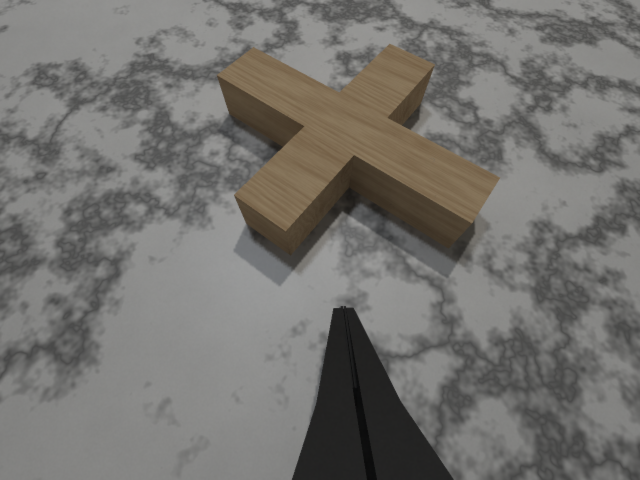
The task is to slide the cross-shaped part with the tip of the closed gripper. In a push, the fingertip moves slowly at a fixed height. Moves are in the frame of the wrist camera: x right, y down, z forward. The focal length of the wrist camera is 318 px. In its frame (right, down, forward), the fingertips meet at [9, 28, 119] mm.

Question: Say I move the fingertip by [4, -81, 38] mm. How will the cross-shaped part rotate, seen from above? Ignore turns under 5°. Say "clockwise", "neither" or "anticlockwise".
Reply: neither

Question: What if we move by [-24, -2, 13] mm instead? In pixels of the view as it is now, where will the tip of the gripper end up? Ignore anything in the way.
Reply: [283, 302]

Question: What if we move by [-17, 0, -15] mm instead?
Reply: [294, 325]

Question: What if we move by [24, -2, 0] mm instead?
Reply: [407, 310]
